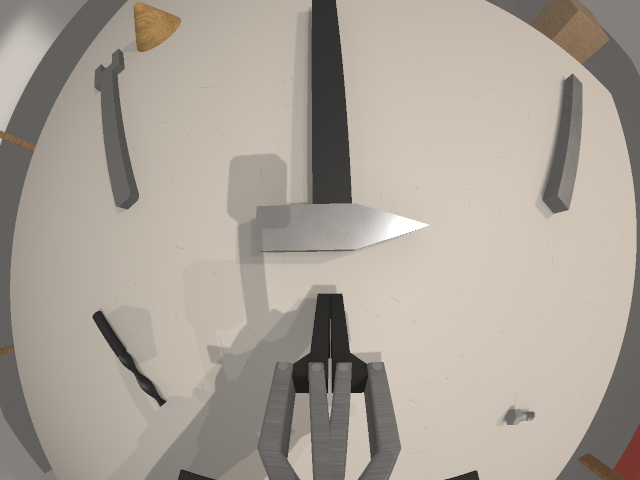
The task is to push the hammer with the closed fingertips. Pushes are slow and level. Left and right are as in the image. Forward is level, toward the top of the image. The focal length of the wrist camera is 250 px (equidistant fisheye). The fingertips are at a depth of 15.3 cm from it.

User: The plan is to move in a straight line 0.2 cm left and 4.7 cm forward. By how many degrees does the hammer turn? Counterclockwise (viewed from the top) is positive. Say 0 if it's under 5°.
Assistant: 0

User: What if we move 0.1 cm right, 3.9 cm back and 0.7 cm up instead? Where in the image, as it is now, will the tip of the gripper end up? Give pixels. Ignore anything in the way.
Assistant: [331, 365]
